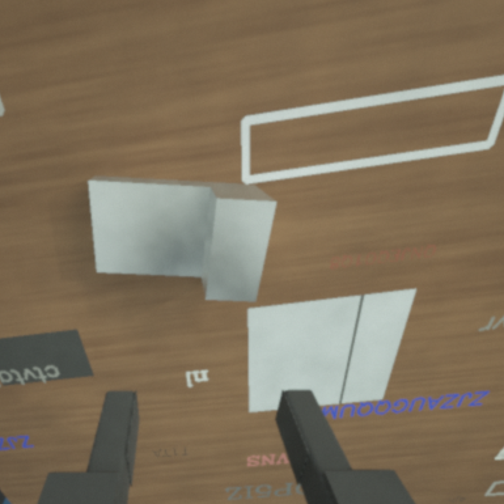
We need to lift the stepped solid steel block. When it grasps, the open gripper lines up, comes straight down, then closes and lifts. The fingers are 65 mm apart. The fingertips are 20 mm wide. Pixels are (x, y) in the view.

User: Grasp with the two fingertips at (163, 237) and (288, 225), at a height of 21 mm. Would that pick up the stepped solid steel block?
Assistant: Yes.
